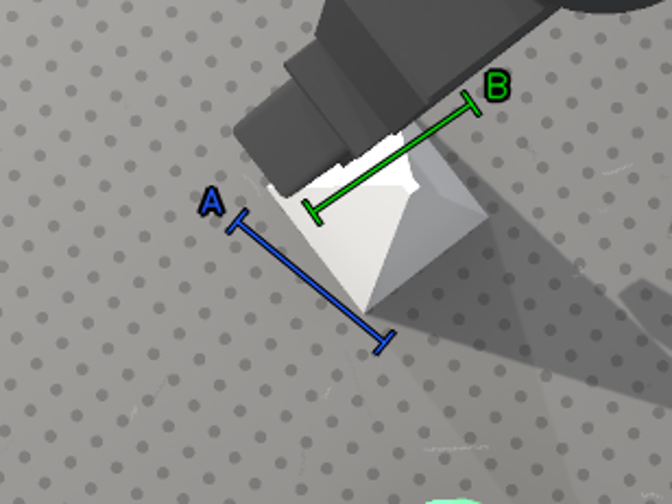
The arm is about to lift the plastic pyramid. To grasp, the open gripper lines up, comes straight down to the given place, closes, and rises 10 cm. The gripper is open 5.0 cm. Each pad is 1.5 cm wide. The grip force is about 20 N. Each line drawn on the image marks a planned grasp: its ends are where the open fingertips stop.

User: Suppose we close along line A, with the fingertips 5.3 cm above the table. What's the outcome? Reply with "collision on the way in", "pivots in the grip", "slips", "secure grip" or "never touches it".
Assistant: never touches it
